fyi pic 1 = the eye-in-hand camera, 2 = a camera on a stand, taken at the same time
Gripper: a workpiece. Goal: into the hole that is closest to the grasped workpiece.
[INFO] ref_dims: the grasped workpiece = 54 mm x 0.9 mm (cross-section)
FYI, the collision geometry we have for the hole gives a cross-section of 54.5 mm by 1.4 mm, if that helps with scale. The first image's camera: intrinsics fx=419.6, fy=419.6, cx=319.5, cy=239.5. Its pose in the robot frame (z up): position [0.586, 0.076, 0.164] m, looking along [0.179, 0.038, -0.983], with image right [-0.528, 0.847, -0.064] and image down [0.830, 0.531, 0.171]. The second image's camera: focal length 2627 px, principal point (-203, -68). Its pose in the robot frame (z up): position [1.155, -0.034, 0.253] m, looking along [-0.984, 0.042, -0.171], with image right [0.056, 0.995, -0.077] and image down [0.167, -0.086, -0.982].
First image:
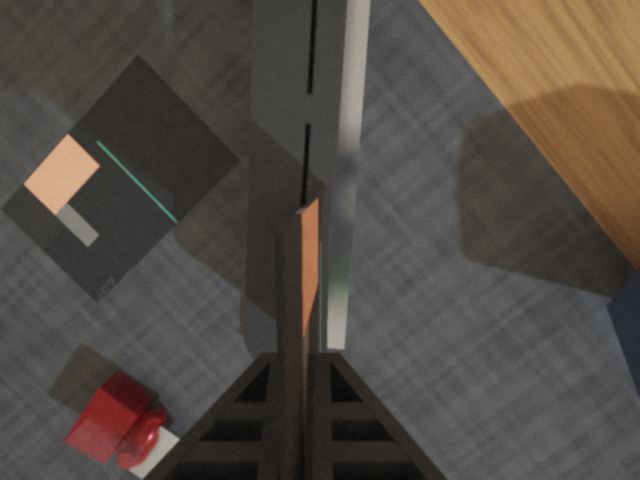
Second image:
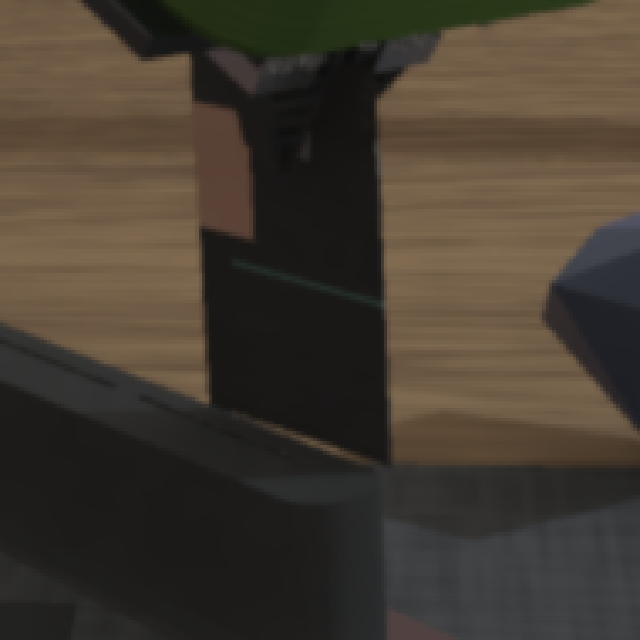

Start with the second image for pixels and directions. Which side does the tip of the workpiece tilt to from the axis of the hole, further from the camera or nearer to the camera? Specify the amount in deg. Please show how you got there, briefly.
If it were straight, the workpiece would be seen about 69° from end-on
It's seen about 69° from end-on
Its rear end leans 69 - 69 = 0°
=> 0°
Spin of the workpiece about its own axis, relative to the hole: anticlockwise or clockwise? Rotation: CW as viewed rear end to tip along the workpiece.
Anticlockwise
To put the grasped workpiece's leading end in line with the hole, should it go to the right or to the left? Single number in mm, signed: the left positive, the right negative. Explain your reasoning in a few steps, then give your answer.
Tip at (297, 434), hole at (215, 426)
Gap along the axis ≈ 0.8 mm
Pushed straight in, it lands at (297, 438)
Its miss has a component of 81.6 px to the right
Scale that way ≈ 4.62 px/mm
Offset = 81.6 / 4.62 = 17.7 mm
=> 17.7
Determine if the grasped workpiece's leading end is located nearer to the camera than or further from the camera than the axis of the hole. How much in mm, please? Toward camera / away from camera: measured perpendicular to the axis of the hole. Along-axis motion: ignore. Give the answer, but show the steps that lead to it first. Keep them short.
Tip at (297, 434), hole at (215, 426)
Gap along the axis ≈ 0.8 mm
Pushed straight in, it lands at (297, 438)
Its miss has a component of 13.3 px nearer to the camera
Scale that way ≈ 1.67 px/mm
Offset = 13.3 / 1.67 = 8.0 mm
=> Nearer, 8.0 mm
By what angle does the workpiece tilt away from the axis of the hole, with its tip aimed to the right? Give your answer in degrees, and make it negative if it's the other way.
0
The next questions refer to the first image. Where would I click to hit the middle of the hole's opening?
(302, 217)
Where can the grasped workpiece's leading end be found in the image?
(326, 276)
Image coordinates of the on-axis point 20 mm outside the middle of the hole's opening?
(294, 226)
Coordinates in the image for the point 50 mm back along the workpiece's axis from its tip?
(312, 345)
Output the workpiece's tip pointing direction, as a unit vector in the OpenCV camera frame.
[0.07, -0.17, 0.98]
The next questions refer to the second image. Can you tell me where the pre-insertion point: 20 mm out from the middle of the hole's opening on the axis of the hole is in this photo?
(210, 340)
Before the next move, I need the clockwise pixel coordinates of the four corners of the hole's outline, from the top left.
(137, 397), (142, 395), (299, 458), (294, 460)
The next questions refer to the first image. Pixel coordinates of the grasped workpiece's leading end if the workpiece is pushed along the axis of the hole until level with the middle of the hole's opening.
(326, 275)
